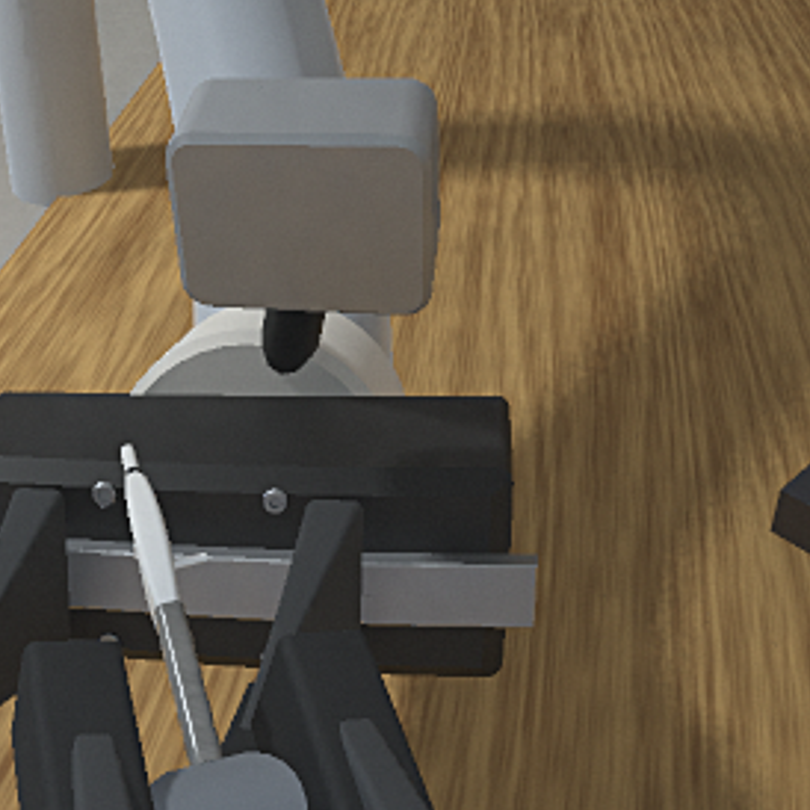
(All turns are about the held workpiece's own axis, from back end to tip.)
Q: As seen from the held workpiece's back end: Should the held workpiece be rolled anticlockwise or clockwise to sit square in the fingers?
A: Clockwise
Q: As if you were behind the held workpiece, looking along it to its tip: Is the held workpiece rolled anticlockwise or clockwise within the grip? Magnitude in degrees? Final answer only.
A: 17 deg anticlockwise
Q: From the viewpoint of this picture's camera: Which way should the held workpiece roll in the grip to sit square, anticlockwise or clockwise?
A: Clockwise
